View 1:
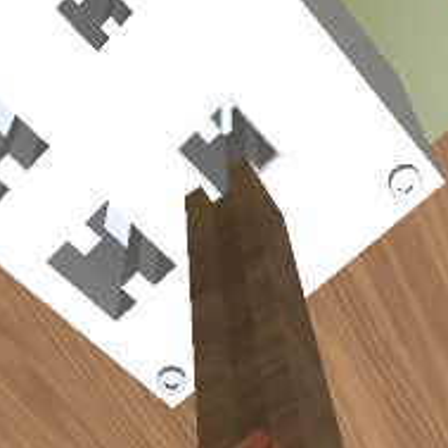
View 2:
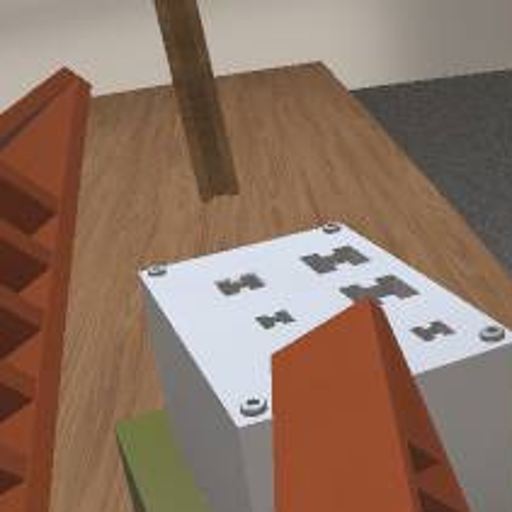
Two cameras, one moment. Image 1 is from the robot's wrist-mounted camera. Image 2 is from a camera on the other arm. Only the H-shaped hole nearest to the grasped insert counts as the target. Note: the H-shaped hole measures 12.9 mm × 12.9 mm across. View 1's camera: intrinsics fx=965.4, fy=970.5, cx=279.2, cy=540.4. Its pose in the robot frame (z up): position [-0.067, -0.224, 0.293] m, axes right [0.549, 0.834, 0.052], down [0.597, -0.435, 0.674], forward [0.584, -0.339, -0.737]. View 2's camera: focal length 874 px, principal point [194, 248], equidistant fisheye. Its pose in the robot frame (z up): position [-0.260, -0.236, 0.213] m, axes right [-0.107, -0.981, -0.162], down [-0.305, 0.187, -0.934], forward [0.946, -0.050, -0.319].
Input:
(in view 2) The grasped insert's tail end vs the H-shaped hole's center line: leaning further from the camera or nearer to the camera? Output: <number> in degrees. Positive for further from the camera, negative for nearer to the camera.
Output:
-1
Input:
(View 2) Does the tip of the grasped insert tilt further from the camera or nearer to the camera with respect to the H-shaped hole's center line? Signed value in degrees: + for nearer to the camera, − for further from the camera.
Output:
-1
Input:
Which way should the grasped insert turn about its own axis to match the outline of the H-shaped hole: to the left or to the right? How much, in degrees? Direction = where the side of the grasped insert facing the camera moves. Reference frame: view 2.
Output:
right, 11 deg
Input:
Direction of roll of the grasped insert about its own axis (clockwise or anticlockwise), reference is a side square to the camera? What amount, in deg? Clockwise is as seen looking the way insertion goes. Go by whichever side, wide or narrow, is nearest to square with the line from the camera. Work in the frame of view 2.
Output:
Hard to tell from this view: somewhere between 21 deg clockwise and 9 deg anticlockwise. I'd look again from closer, or from another side.
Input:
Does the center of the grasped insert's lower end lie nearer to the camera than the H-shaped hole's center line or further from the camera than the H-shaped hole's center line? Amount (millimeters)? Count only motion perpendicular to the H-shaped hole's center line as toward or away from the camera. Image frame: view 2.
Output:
nearer, 2.2 mm
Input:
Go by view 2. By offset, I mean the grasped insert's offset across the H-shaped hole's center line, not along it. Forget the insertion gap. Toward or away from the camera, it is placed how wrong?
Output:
Too much toward the camera
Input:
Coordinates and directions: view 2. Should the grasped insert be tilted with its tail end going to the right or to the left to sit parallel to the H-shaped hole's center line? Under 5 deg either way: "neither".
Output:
neither
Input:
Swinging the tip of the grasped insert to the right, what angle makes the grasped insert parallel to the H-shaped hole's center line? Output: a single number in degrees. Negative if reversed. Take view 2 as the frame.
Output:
-4
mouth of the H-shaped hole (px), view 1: [227, 152]
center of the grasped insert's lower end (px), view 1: [234, 205]
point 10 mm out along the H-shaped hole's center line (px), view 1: [228, 174]
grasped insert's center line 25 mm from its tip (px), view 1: [245, 272]
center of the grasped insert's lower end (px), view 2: [219, 193]
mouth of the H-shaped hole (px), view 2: [240, 283]
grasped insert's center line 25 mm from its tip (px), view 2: [200, 111]
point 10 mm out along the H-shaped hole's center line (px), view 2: [235, 252]
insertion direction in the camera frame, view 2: [0.16, 0.93, 0.32]
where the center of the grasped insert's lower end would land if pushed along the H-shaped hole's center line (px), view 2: [234, 287]
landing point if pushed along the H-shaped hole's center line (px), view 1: [231, 135]
